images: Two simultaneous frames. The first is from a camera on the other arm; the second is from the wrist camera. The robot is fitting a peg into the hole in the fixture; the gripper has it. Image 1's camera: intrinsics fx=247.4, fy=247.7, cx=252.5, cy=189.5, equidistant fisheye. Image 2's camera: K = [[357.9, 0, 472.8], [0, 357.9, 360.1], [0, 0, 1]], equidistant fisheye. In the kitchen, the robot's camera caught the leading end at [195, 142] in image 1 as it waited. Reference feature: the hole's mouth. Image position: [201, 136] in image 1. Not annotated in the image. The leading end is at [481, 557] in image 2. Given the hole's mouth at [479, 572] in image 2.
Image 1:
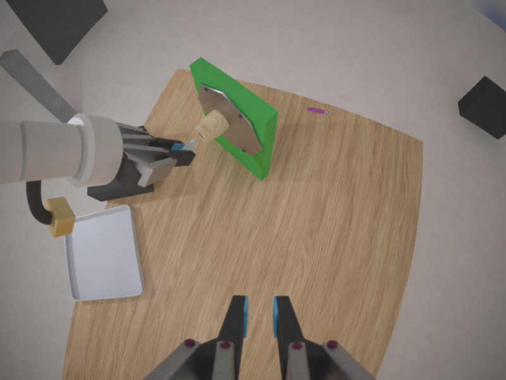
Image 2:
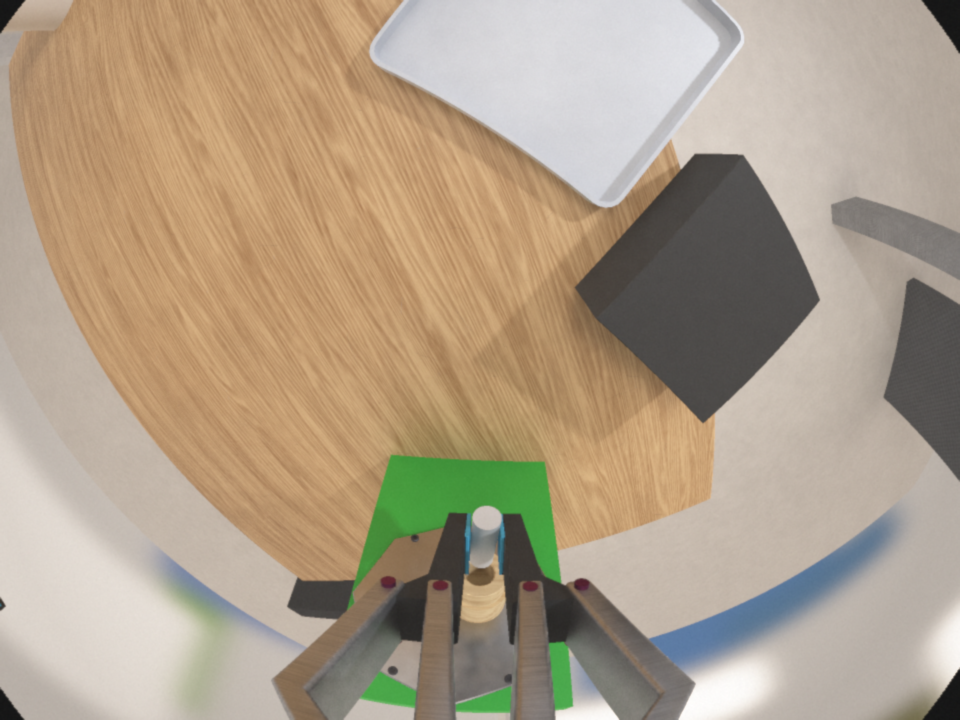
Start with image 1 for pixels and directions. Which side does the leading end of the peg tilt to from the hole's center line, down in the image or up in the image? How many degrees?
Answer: Down, 3°
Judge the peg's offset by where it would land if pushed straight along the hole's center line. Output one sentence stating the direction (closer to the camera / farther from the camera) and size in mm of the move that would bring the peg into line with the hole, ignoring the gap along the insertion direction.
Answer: Move it 2.6 mm closer to the camera.
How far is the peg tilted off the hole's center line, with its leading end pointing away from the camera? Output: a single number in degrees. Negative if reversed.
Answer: 2
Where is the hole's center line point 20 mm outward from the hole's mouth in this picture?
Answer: [189, 146]
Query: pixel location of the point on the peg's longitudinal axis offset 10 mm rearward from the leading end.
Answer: [189, 147]
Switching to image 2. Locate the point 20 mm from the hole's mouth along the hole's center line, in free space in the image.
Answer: [481, 553]
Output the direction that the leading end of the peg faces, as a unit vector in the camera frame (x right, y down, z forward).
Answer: [-0.05, 0.84, 0.54]
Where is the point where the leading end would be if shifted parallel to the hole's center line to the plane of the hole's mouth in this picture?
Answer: [480, 567]
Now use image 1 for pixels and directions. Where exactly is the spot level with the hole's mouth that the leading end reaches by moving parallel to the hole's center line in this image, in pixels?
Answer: [201, 137]
